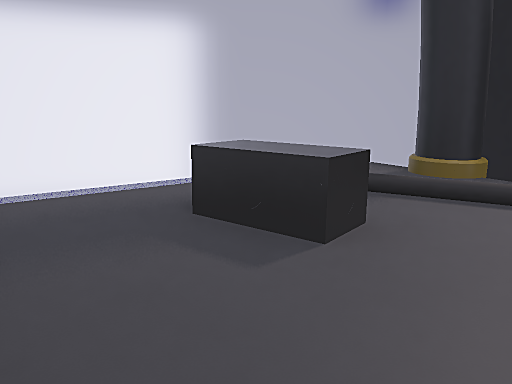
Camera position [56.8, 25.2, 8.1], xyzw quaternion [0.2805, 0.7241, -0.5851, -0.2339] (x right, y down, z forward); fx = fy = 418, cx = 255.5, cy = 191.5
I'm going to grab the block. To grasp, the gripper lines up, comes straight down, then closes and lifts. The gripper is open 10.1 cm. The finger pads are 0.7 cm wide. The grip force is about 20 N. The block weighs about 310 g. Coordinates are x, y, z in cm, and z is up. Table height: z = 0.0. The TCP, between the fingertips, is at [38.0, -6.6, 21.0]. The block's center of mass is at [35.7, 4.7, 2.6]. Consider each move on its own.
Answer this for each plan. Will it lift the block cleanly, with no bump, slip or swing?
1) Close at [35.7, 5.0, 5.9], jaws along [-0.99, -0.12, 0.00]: No
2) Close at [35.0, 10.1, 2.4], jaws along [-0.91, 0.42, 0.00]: No
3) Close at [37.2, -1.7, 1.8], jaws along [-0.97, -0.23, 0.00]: No
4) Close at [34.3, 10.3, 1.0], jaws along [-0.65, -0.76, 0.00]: No
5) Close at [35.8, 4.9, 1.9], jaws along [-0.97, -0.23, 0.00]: Yes
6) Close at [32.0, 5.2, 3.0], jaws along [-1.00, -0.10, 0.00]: No
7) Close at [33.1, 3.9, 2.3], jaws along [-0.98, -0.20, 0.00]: No
